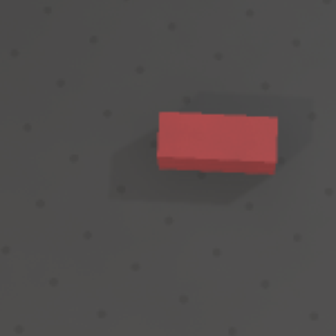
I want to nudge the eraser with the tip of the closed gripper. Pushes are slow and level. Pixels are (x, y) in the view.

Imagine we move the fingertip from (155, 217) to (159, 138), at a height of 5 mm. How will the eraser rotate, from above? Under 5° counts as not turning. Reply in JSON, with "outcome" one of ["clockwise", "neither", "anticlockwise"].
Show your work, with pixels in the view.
In the view, it goes mostly up.
The center of mass is at (217, 143).
The push's line passes left of the center of mass.
Pushing up, left of the center of mass, turns it clockwise.
Answer: {"outcome": "clockwise"}
